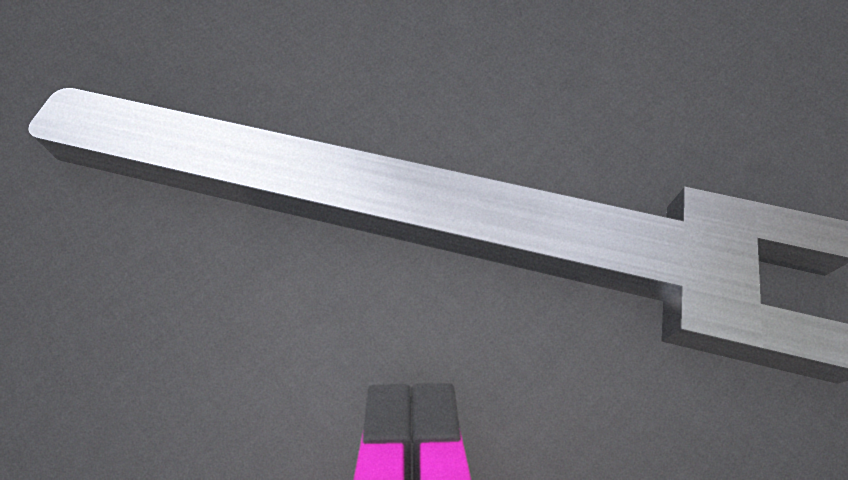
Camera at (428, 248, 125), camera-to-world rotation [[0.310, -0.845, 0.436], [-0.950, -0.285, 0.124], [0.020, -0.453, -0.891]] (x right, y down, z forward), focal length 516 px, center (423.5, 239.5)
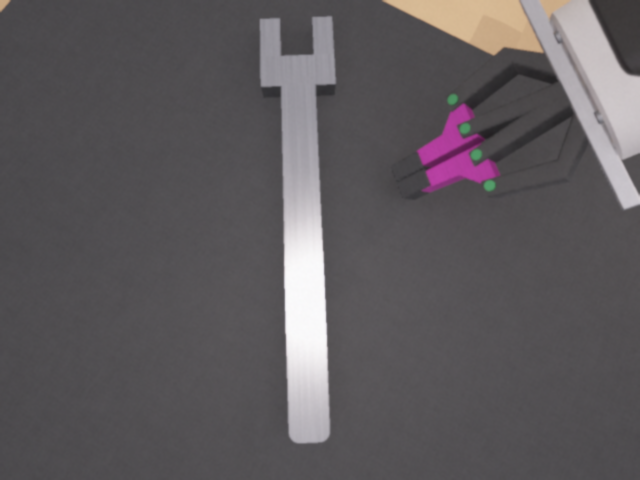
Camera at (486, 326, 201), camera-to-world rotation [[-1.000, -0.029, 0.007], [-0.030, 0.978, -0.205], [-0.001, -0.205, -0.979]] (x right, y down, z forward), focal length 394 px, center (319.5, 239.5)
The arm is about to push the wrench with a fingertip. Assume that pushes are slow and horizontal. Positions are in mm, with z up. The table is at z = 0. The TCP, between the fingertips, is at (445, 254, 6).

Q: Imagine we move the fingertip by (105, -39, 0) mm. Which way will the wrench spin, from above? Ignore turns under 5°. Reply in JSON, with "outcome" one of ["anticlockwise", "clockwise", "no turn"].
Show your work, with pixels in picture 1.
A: The push goes from (411, 410) to (646, 107).
In picture 1, it goes mostly up.
The center of mass is at (456, 212).
The push's line passes right of the center of mass.
Pushing up, right of the center of mass, turns it counterclockwise.
Answer: {"outcome": "anticlockwise"}

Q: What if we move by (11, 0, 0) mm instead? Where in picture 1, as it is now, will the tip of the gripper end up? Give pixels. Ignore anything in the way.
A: (427, 361)
